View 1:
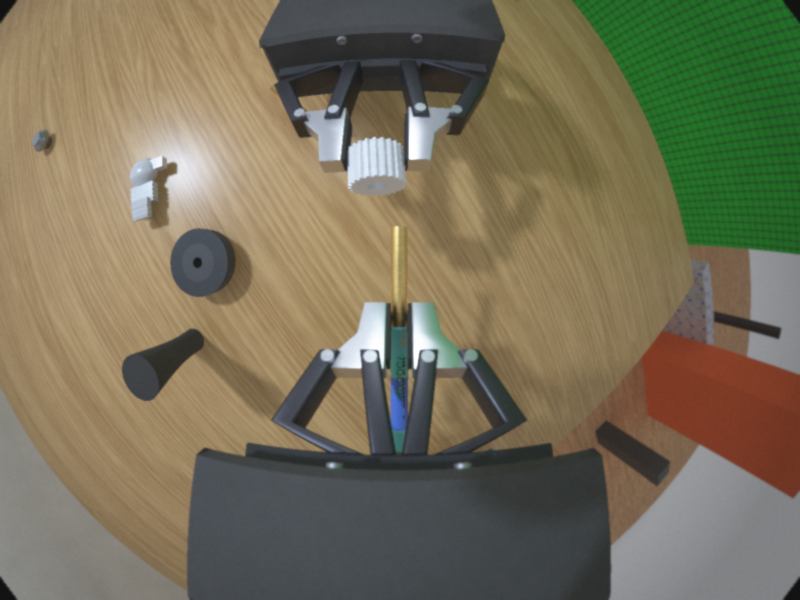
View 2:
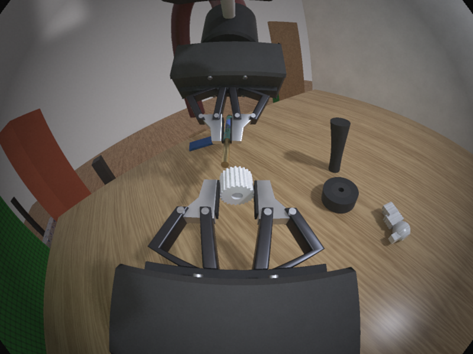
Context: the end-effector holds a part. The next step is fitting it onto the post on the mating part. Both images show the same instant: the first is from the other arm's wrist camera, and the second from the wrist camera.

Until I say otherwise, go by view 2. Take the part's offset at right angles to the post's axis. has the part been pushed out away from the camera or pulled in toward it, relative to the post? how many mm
pulled in toward the camera, 2 mm
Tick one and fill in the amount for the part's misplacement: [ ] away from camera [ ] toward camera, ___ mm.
Toward camera, 2 mm
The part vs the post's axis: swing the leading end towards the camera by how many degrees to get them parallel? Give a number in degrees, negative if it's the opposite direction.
-9
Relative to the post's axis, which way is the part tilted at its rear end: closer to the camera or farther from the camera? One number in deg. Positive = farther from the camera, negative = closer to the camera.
+9
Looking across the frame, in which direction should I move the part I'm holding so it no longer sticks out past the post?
To the left.
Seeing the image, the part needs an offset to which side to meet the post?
The left
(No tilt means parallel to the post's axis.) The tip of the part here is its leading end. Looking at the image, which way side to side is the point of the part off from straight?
Left
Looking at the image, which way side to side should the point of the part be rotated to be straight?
Right
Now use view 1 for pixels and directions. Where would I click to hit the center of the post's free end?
(399, 227)
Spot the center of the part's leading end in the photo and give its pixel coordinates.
(377, 186)
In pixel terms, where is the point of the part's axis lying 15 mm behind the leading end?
(375, 154)
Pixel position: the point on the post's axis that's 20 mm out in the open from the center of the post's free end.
(399, 179)
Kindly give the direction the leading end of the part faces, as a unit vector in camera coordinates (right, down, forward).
[0.07, 1.00, 0.00]
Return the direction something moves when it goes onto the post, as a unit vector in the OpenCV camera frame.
[0.00, 0.99, 0.16]
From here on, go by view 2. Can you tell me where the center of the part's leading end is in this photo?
(235, 177)
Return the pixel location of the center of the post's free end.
(224, 164)
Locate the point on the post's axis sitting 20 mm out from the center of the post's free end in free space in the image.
(223, 181)
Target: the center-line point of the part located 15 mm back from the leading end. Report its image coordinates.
(237, 194)
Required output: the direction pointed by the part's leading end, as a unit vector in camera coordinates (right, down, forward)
[-0.06, -0.76, 0.65]
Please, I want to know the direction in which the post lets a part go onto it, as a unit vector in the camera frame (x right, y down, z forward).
[0.00, -0.64, 0.76]
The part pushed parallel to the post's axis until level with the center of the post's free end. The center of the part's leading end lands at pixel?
(235, 163)
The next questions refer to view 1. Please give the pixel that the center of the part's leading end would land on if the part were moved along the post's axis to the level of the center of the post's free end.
(377, 227)
